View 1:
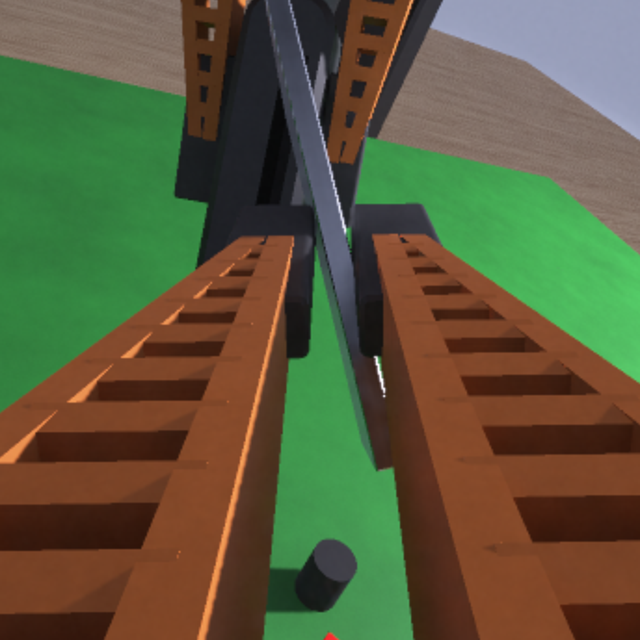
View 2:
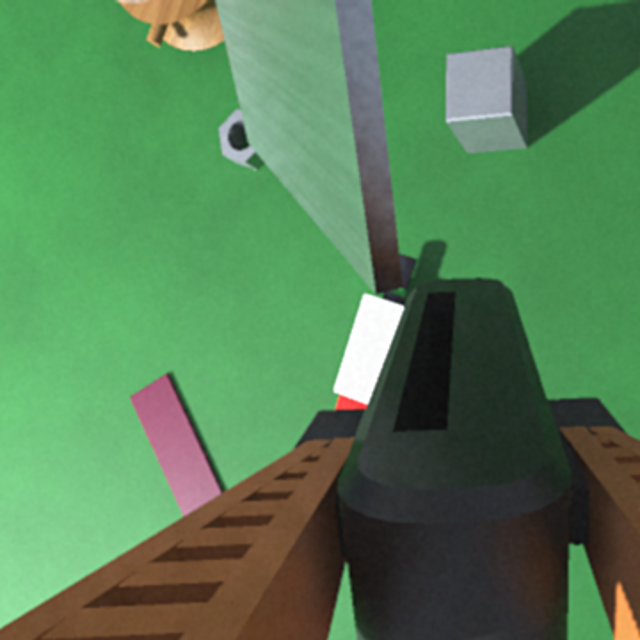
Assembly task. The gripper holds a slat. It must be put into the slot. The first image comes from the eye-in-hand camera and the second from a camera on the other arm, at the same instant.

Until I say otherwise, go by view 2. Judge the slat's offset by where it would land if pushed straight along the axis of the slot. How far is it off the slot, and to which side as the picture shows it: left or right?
17 mm to the left
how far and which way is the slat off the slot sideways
17 mm left
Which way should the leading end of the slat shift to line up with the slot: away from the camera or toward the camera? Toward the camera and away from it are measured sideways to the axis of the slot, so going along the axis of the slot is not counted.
Toward
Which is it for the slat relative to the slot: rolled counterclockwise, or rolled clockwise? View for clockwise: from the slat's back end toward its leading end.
Counterclockwise
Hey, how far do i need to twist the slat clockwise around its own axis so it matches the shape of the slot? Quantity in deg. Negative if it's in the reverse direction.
25
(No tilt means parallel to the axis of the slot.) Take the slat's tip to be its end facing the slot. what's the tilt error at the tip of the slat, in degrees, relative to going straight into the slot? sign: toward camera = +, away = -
-16°
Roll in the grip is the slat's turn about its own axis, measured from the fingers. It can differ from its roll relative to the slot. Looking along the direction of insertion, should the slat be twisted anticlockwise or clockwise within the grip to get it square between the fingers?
clockwise
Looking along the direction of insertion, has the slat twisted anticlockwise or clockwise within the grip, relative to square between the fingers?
anticlockwise
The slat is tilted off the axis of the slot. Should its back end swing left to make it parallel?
No
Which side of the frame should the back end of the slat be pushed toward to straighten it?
Right
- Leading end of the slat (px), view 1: [330, 271]
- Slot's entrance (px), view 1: [267, 205]
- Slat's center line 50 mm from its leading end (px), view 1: [327, 211]
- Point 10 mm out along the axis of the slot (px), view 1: [260, 206]
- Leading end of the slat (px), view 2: [308, 199]
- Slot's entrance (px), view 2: [434, 339]
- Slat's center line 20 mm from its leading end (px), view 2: [279, 49]
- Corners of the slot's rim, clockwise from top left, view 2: [427, 292], [455, 291], [447, 429], [392, 432]
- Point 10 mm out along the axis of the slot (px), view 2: [430, 269]
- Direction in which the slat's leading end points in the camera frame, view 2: [0.05, 0.78, 0.62]
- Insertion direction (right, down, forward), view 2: [0.04, 0.92, 0.38]
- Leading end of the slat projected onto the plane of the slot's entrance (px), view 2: [324, 328]
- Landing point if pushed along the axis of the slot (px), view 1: [335, 262]
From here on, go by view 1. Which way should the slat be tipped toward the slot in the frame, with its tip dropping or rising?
rising
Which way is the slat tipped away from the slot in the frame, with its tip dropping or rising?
dropping
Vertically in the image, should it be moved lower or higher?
Higher
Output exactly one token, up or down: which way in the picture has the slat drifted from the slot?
down
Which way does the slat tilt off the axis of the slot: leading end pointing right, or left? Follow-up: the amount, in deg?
Left, 3°
